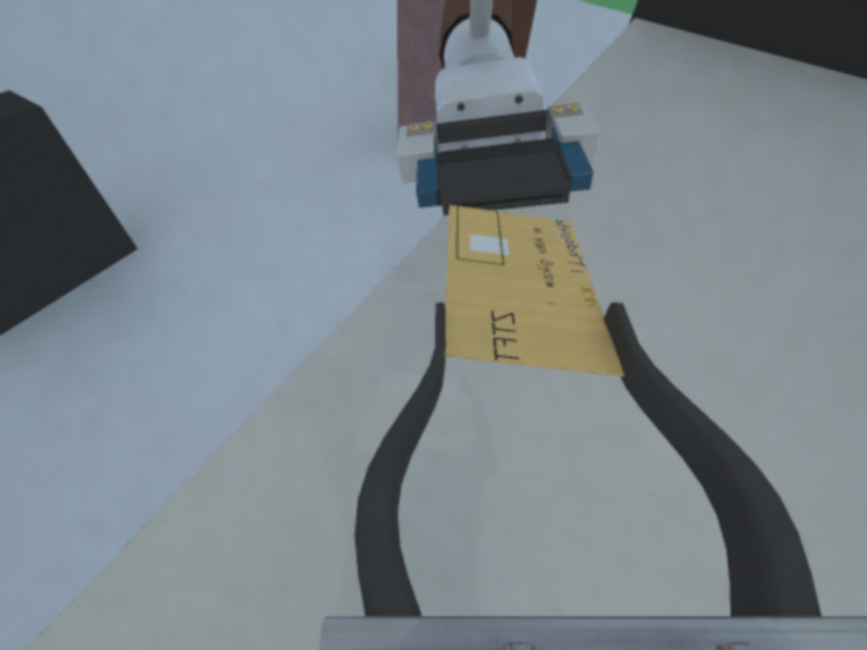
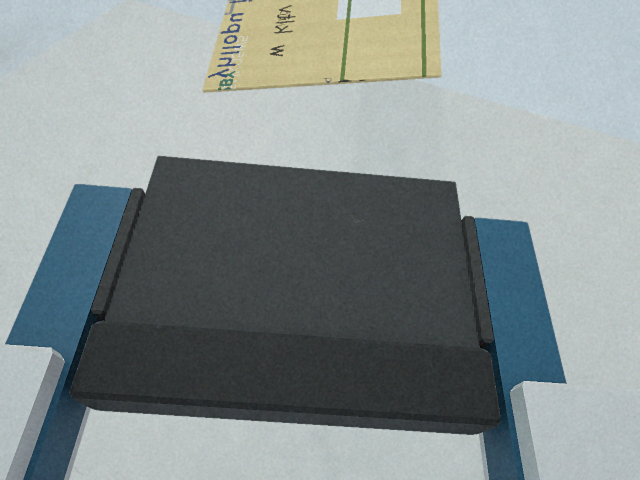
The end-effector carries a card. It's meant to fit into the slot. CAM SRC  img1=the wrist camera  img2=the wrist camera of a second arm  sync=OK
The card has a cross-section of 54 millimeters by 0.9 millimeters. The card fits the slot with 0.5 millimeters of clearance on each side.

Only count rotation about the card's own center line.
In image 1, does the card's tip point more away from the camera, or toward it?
Away
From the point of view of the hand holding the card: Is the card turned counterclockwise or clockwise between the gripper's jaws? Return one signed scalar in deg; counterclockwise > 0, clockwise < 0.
-7
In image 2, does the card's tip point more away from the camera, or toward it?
Toward
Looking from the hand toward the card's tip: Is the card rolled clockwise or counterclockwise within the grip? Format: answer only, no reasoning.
Clockwise
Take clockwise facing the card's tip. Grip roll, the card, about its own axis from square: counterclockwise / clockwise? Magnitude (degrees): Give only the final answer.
7° counterclockwise
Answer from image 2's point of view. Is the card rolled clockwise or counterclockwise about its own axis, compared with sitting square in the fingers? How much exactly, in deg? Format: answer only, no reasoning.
7° counterclockwise
